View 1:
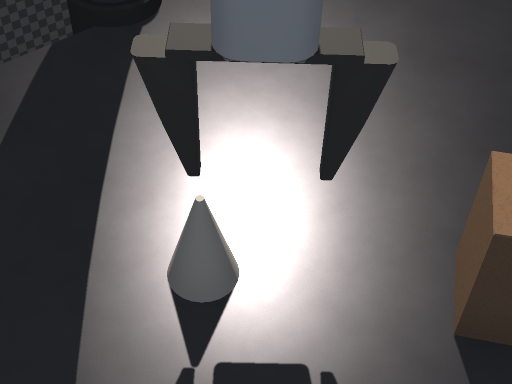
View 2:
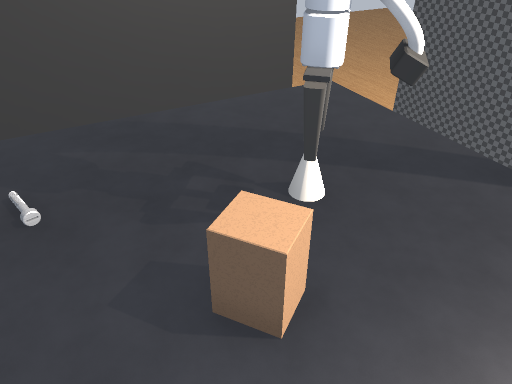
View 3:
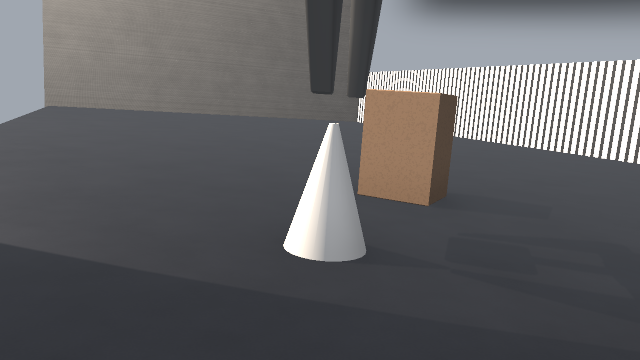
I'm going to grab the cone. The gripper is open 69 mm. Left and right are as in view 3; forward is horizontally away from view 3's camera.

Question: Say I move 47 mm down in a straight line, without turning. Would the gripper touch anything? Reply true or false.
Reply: true
